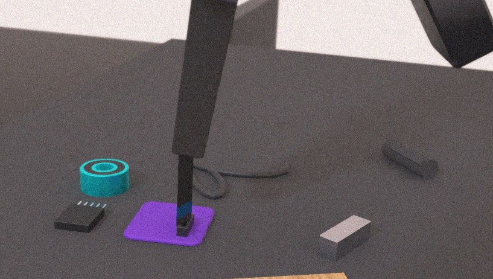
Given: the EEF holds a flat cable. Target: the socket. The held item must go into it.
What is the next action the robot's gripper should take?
Tilt the flat cable's tail end 3° toward the viewer, pivoting on its bottom. Twist it 23° anticlockwise, as seen from its tail end. Shift the flat cable 1 mm to the right and 4 mm away from the viewer. Then guide it straight in.

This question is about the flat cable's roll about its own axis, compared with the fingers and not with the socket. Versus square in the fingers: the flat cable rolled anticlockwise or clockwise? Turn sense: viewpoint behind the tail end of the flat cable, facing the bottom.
clockwise
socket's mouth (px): (185, 220)
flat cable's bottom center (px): (183, 222)
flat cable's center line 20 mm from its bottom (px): (185, 184)
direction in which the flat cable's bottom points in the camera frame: [-0.06, 0.96, 0.28]
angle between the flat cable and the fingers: 9°

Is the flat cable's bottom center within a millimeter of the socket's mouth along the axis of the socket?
yes
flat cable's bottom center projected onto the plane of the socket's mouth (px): (183, 223)
